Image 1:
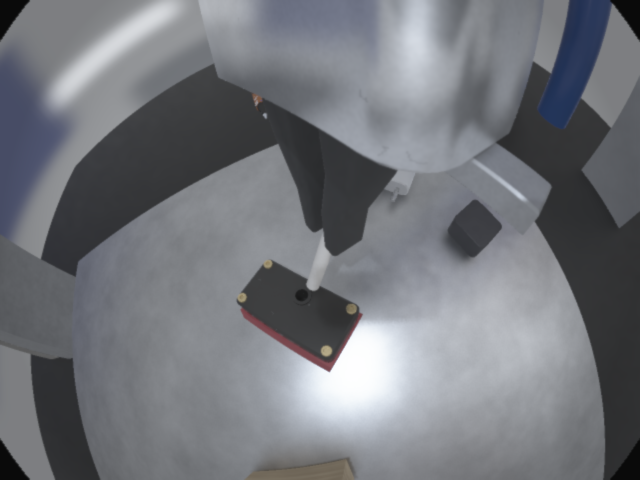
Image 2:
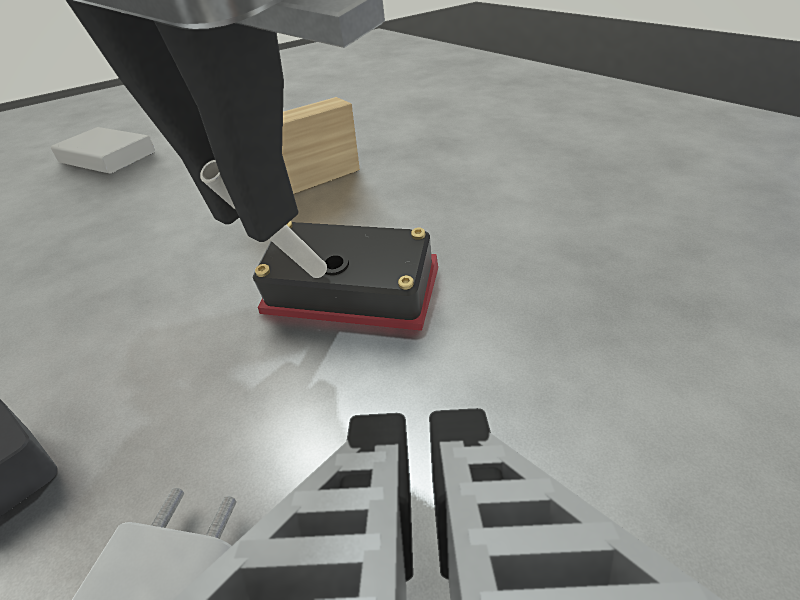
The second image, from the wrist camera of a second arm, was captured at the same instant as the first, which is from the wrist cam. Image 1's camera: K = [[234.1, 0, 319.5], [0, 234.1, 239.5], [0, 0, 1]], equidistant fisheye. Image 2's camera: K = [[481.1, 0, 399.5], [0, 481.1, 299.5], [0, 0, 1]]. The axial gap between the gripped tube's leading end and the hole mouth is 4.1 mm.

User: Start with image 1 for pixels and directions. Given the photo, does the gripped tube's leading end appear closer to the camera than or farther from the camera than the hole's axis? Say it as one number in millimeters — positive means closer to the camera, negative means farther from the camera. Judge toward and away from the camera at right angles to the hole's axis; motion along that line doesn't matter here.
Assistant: -2.8
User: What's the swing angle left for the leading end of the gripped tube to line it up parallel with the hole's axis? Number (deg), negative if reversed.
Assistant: -20
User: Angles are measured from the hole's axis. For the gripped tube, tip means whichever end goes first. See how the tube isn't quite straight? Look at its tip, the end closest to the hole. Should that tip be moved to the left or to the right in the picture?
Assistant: Right
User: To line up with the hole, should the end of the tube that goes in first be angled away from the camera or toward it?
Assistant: away
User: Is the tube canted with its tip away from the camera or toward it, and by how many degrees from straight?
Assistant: Tip toward the camera, 6°
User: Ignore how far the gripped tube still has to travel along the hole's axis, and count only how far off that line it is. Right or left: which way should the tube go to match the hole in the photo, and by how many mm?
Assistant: Left, 9.3 mm
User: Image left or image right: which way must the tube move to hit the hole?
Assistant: Image left
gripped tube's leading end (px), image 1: [312, 285]
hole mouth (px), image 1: [301, 295]
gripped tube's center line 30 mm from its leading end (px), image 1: [323, 255]
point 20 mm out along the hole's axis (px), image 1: [296, 282]
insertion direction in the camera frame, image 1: [0.08, 0.58, 0.81]
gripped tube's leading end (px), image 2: [318, 269]
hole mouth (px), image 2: [334, 262]
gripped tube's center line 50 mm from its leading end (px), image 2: [255, 211]
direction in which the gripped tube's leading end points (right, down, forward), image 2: [0.30, 0.36, 0.88]
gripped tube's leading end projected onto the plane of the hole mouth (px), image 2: [320, 275]
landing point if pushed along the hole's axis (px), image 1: [313, 287]
